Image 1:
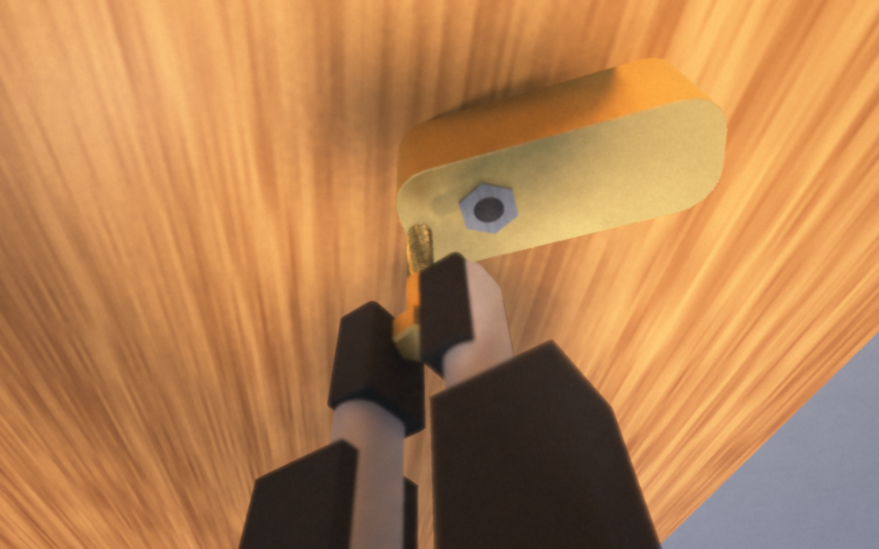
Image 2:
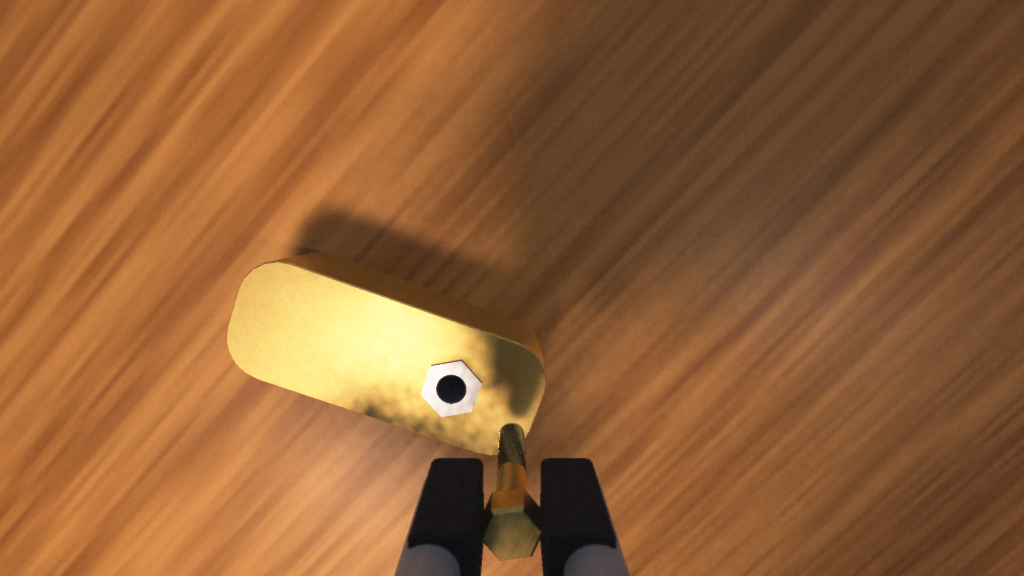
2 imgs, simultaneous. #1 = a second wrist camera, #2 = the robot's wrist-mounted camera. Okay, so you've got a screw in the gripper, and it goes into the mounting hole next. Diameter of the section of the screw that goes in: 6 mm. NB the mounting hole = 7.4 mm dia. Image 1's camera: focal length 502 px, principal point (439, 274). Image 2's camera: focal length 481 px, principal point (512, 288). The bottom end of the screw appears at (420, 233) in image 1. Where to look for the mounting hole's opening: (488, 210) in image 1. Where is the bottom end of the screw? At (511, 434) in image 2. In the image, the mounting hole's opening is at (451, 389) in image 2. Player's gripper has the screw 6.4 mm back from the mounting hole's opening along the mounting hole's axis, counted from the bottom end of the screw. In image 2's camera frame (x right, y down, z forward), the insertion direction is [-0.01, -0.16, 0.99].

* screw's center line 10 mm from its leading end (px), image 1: (420, 260)
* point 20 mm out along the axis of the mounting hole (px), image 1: (499, 263)
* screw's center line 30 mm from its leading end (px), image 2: (511, 516)
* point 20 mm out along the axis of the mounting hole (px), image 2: (439, 425)
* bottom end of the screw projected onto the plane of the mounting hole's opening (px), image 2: (511, 422)
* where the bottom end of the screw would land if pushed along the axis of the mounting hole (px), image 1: (419, 217)
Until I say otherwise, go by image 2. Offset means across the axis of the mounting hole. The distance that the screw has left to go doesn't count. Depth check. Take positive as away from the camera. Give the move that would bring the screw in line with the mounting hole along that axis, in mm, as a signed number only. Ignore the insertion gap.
-6
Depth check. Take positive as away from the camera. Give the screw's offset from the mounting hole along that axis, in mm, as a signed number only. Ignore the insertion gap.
+6
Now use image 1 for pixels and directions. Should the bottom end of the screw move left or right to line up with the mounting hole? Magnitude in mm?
right, 17 mm
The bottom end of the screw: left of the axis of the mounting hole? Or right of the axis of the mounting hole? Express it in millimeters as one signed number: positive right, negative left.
-17
